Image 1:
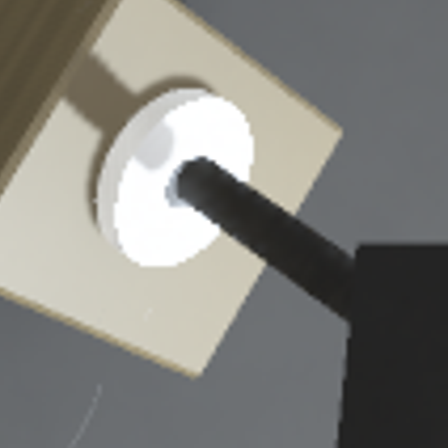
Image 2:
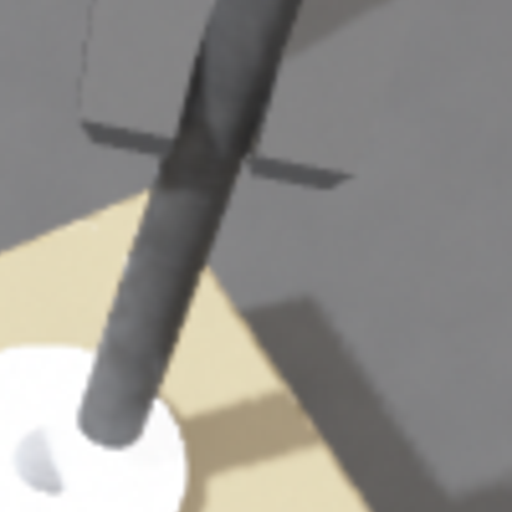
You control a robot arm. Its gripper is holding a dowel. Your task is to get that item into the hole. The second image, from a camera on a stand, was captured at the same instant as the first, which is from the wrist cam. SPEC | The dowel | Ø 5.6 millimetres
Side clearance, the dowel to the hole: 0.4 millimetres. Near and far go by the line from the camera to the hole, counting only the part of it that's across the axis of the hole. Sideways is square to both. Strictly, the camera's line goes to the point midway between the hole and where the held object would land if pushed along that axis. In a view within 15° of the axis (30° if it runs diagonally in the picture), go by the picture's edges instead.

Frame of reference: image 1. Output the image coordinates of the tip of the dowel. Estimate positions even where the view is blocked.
[196, 179]
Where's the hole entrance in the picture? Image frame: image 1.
[186, 183]
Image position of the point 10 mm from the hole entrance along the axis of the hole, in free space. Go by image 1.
[249, 219]
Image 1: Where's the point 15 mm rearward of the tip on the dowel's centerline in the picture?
[281, 240]
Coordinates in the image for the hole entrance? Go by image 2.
[51, 460]
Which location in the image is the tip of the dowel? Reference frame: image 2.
[109, 421]
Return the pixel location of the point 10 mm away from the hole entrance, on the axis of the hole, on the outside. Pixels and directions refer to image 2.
[71, 393]
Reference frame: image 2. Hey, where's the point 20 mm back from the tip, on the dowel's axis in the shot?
[168, 254]
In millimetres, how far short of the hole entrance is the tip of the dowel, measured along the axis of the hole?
4.1 mm
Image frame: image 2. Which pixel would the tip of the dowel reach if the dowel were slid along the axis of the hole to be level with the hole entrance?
[101, 448]
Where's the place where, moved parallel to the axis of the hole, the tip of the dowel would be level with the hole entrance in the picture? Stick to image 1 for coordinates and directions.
[171, 165]
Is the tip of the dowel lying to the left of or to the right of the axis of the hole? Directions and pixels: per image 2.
right
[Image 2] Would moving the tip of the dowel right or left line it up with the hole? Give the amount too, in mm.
3.4 mm left
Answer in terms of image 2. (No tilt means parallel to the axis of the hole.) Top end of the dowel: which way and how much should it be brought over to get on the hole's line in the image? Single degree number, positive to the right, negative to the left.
-2°
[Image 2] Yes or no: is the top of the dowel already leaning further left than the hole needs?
no
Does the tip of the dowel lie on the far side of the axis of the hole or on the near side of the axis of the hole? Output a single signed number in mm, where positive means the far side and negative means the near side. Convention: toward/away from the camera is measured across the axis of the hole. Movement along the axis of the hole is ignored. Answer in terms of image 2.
2.1
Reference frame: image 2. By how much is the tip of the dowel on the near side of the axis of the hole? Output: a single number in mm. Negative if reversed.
-2.1
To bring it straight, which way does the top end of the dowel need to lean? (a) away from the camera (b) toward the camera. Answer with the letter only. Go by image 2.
b
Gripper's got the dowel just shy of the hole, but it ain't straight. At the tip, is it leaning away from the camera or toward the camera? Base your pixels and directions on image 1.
Away
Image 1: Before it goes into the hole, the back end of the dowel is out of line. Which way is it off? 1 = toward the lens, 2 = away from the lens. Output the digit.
1
